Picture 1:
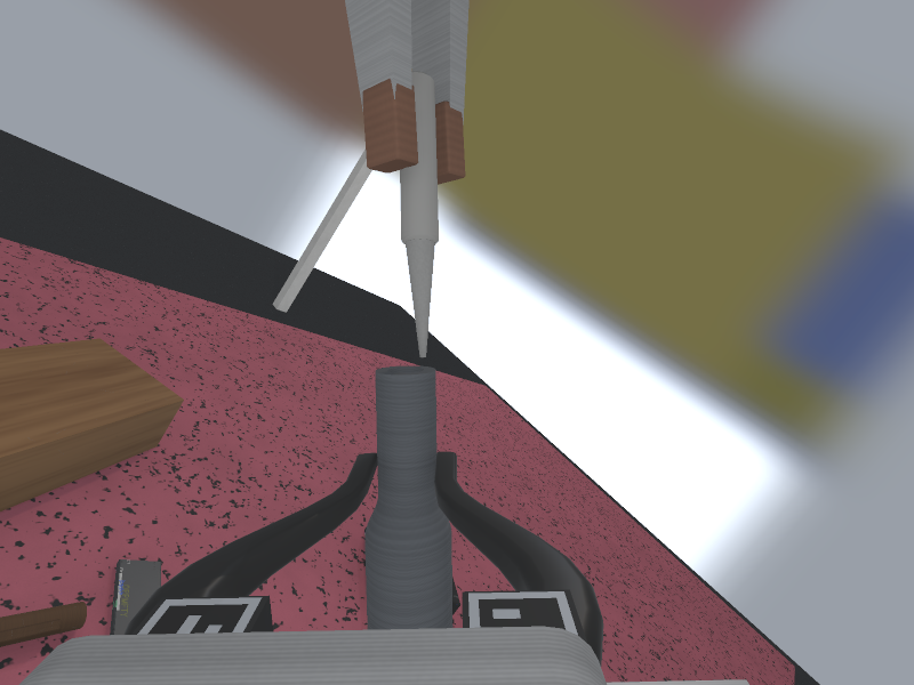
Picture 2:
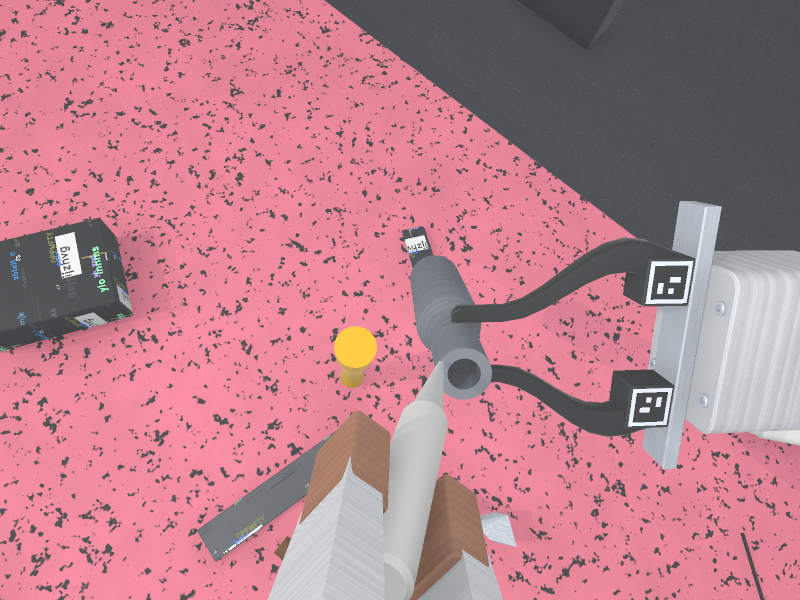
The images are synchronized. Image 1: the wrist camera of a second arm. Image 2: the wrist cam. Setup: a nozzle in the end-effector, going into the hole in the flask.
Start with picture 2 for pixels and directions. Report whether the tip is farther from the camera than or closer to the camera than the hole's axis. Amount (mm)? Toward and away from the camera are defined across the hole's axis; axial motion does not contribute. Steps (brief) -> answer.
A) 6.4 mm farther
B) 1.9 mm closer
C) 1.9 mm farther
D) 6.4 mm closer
Picture 2: tip at x=440, y=363, hole at x=464, y=374
Picture 1: tip at x=423, y=357, hole at x=405, y=370
Let g be the gap along the axis, d the offset away from picture 2's camera, and s the offset to the right in picture 2
s ≈ -6.1 mm
In picture 2 it looks -5.0 mm out along the axis: 0.41 g + 0.91 d + 0.04 s = -5.0
In picture 1 it looks 3.7 mm out along the axis: 0.99 g - 0.03 d - 0.15 s = 3.7
Solving: g = 2.6 mm, d = -6.4 mm
=> D

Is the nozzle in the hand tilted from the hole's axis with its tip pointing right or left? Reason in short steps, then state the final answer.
Tip at x=440, y=363
50 mm back along its center line: x=415, y=452
If it were straight, that would be at x=460, y=450
The difference has a component of 44.0 px left
At about 4.54 px/mm, that's 44.0 / 4.54 = 9.7 mm
Its rear end leans asin(9.7 / 50) = 11° that way, so its tip points right
=> Right
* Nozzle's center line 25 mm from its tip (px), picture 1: x=421, y=276
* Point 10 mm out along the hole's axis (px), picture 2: x=468, y=387
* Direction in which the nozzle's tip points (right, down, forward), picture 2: [0.19, -0.28, 0.94]
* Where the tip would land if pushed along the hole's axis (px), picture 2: x=440, y=360
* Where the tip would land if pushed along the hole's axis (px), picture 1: x=423, y=365

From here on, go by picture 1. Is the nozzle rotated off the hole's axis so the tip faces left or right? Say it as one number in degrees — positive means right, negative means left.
0

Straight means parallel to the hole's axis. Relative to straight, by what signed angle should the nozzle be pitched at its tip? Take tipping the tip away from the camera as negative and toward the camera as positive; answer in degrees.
-11°

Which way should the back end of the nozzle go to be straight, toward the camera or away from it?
Toward the camera, by 11°.
